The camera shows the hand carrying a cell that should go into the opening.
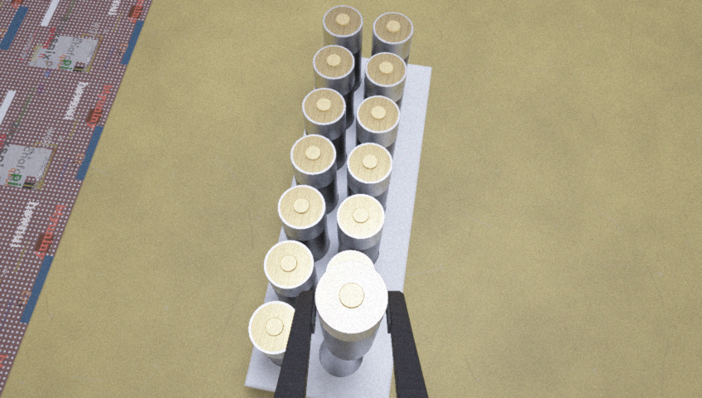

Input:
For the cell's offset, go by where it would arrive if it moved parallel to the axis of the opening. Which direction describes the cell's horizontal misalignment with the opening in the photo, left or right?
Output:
Right

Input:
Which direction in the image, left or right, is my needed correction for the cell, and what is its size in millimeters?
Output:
Left, 4 mm

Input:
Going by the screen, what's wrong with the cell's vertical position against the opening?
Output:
It's high

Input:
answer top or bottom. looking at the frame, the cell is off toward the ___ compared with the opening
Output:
top
